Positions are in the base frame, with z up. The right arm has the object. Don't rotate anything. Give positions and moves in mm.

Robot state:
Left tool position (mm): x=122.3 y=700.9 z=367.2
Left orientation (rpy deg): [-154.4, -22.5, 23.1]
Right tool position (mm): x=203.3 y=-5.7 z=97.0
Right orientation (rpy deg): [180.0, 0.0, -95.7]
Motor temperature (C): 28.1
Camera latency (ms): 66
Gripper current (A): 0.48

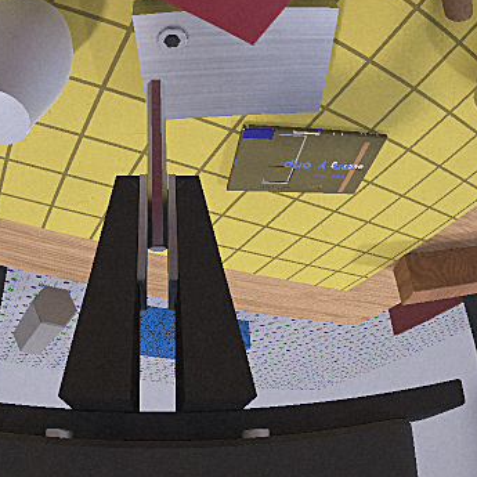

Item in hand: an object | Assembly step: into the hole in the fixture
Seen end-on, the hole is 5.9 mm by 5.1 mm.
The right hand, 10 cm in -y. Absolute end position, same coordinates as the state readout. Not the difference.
x=203.3 y=-105.7 z=97.0
